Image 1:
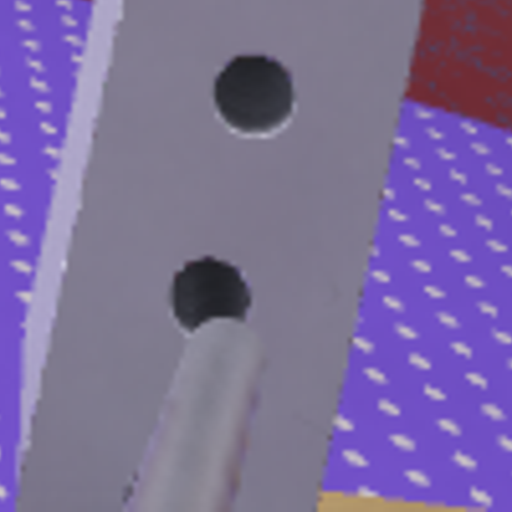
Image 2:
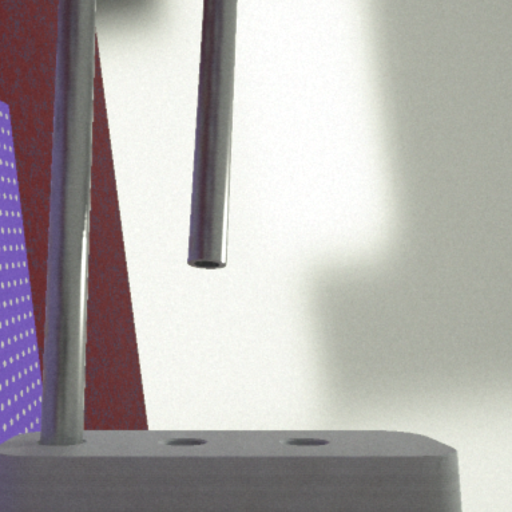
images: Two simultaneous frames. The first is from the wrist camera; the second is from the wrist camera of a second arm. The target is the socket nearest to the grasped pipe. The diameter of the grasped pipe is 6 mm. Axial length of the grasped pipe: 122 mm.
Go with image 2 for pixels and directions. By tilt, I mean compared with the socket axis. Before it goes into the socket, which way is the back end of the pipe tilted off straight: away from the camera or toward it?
The back end is tilted 9° away from the camera.
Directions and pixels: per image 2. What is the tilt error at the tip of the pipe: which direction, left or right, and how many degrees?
Left, 3°
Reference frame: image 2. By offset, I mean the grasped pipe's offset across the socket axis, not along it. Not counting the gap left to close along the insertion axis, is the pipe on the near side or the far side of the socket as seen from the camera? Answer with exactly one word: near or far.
far
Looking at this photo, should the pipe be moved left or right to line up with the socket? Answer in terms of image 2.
It should be moved left.
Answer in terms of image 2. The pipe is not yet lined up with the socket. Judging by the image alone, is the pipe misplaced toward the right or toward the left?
Toward the right
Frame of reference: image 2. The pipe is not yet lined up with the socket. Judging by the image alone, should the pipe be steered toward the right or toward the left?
Toward the left
